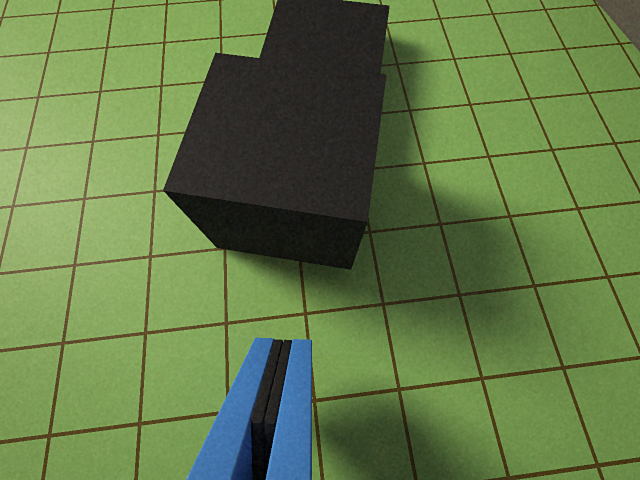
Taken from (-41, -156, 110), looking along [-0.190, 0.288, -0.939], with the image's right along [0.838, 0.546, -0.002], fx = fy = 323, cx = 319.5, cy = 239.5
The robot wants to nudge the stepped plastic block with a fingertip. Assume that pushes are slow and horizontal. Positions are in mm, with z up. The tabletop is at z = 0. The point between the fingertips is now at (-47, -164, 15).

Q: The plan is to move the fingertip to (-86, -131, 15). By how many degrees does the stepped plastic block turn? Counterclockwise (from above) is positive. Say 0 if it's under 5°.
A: -9

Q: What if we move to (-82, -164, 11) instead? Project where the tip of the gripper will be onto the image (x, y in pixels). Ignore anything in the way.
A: (191, 304)
